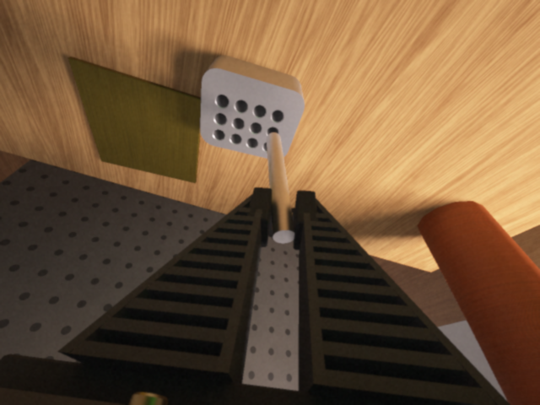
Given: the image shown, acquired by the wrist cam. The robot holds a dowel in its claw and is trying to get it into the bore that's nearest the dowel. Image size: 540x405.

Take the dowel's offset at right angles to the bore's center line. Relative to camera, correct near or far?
Far
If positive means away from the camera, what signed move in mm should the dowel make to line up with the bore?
+3.6 mm
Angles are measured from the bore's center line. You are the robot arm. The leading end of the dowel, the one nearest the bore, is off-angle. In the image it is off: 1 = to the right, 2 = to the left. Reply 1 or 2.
2
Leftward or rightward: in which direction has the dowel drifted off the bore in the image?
Leftward
